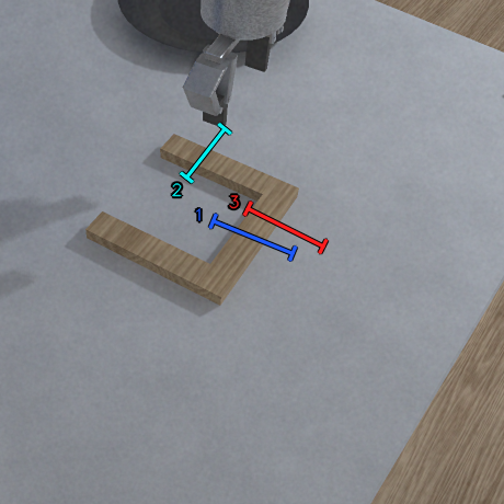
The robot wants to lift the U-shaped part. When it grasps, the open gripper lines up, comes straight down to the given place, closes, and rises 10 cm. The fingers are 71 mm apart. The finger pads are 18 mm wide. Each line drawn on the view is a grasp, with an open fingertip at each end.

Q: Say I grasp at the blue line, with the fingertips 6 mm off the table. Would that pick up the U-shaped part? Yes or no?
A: Yes
